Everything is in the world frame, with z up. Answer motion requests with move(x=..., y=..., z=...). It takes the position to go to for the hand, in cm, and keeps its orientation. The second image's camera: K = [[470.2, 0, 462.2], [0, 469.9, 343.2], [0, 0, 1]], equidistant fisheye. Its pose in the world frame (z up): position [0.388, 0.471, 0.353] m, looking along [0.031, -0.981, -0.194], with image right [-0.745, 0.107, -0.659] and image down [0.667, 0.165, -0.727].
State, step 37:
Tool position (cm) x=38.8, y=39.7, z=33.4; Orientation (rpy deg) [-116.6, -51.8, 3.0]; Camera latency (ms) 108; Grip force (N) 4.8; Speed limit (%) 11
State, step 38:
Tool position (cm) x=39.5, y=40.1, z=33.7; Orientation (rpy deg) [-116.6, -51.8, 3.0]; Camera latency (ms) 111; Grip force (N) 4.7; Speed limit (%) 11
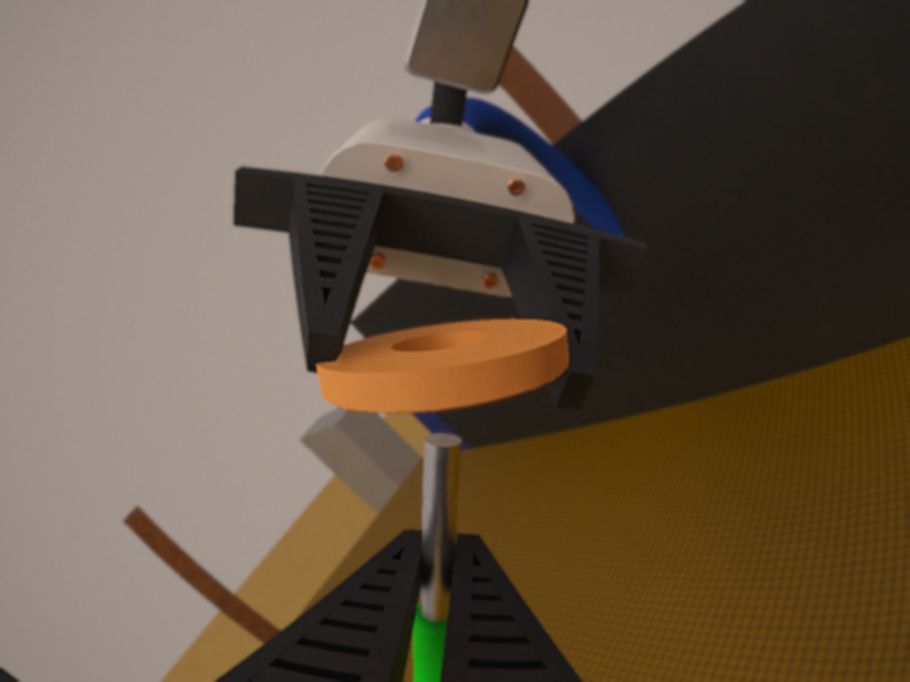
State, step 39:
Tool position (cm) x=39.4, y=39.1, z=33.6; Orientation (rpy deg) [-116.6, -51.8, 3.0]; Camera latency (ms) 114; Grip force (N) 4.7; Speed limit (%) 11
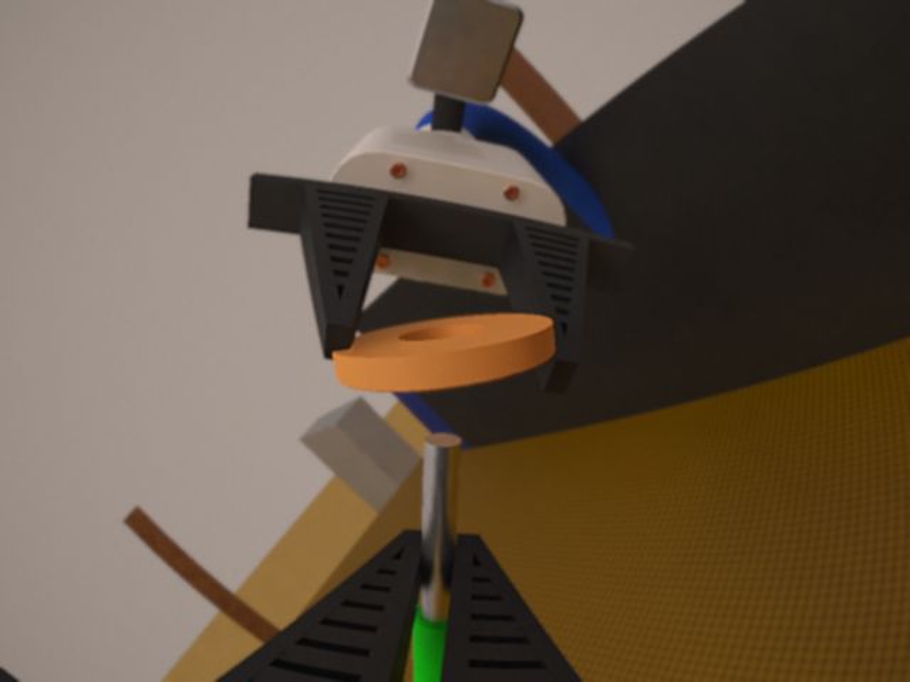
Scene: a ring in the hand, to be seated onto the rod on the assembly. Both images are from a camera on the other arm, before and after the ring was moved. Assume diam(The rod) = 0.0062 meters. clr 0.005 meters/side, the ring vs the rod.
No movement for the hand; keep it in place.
move(x=39.4, y=39.1, z=33.6)
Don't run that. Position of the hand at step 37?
x=38.8, y=39.7, z=33.4
